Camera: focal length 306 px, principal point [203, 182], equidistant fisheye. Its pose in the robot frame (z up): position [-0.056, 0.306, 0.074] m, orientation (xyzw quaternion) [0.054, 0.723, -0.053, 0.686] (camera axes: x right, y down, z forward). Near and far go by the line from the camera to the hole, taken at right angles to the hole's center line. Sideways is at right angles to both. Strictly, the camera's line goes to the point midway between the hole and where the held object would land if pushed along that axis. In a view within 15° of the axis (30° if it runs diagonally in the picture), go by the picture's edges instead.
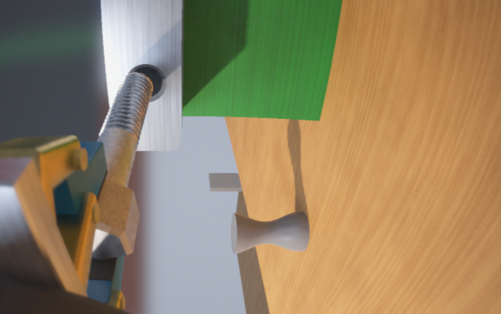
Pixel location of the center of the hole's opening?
[145, 83]
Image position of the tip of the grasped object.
[137, 85]
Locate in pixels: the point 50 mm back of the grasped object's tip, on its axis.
[111, 164]
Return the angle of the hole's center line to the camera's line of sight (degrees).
21°
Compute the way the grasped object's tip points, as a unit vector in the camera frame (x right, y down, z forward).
[0.04, -0.79, 0.61]
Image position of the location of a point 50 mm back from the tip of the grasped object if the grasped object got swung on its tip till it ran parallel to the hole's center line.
[115, 136]
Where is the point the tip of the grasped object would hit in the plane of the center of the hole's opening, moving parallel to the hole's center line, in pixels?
[138, 83]
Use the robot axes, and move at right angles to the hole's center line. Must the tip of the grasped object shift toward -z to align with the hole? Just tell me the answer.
Yes
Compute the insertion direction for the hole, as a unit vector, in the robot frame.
[0.69, -0.72, 0.00]
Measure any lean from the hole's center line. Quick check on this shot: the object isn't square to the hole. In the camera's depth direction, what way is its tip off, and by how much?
Toward the camera, 15°
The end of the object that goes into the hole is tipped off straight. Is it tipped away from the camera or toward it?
toward
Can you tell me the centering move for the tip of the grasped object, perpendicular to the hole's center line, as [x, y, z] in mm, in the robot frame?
[0.1, 0.1, -3.6]
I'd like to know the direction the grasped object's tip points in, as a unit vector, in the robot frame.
[0.49, -0.87, -0.07]
